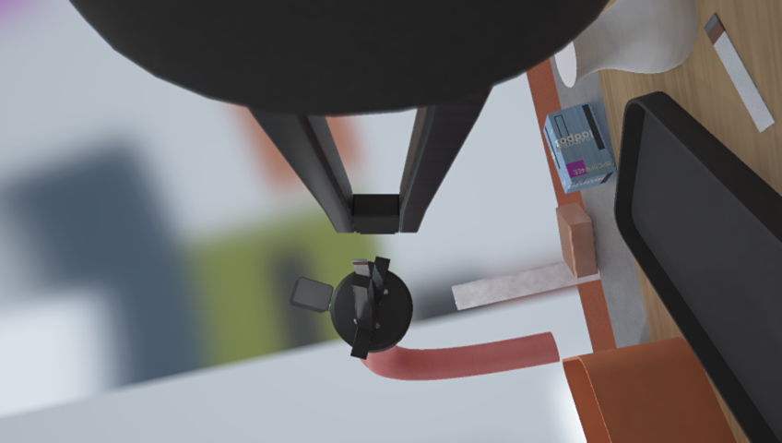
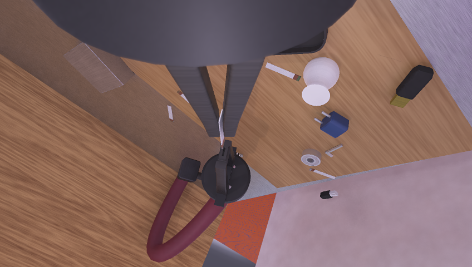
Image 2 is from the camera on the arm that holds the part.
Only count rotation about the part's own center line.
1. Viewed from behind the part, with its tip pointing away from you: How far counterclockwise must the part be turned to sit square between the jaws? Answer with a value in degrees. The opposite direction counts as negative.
13.0
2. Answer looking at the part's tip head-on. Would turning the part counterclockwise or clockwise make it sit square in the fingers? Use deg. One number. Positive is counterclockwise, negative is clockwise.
-13.0
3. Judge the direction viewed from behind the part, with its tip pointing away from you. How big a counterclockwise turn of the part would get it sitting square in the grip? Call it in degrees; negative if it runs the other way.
13.0
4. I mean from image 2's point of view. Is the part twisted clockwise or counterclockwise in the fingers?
Clockwise
